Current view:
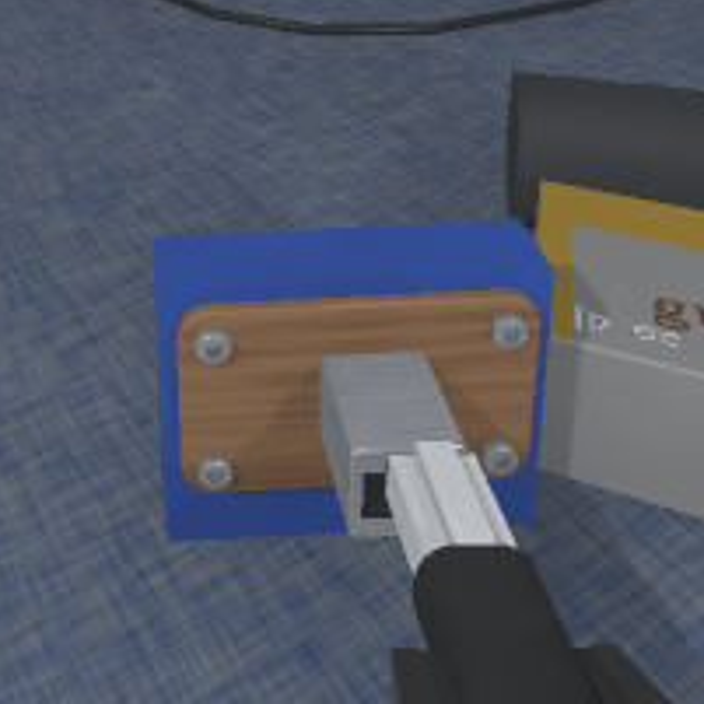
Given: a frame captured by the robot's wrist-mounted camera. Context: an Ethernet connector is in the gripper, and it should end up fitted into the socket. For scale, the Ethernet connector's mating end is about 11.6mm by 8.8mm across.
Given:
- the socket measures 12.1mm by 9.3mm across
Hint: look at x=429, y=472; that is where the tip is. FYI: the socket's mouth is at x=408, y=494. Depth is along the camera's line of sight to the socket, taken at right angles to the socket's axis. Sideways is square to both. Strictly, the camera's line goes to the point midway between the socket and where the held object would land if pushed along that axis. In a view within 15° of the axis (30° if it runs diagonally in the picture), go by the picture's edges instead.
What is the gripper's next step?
Roll the Ethernet connector 3 degrees anticlockwise, as seen from its rear end. Shift the Ethernet connector 4 mm to the left and 6 mm away from the viewer. Then guide it straight in.

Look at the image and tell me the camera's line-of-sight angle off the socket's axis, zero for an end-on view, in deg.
50 degrees

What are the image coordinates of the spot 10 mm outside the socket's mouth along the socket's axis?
x=432, y=562

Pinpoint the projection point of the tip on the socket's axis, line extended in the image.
x=415, y=513

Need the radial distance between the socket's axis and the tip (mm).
7 mm
